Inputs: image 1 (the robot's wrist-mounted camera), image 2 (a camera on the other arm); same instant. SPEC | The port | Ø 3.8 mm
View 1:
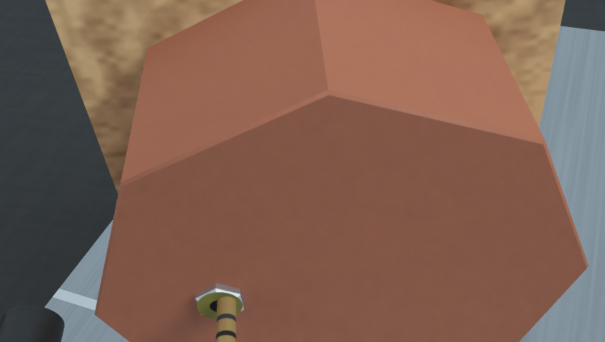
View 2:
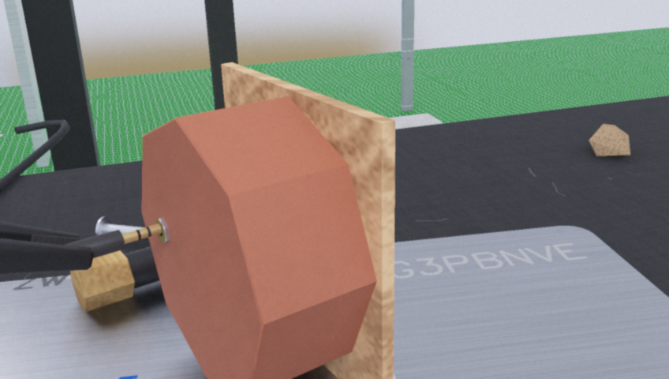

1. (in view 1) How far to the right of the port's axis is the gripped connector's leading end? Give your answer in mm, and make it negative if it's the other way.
1
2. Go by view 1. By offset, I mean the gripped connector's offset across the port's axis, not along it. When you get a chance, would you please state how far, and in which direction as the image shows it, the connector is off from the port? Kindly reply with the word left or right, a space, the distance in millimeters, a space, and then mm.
right 1 mm
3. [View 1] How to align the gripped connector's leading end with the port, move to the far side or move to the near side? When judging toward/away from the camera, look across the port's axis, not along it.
Far side
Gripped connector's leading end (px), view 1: [226, 300]
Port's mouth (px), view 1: [219, 305]
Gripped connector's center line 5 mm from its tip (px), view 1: [226, 322]
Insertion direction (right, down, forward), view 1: [-0.06, -0.68, 0.73]
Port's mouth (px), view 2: [160, 231]
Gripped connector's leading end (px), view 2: [161, 228]
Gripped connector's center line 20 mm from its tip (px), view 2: [103, 244]
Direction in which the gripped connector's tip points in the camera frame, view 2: [0.82, -0.24, 0.52]
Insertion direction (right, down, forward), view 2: [0.82, -0.24, 0.52]
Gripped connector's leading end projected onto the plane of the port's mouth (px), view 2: [161, 228]
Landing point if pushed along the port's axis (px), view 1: [226, 299]
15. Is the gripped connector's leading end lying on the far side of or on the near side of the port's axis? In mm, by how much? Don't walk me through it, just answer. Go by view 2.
Near side, 2 mm
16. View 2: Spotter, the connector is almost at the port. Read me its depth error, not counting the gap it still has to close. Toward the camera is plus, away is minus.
+2 mm
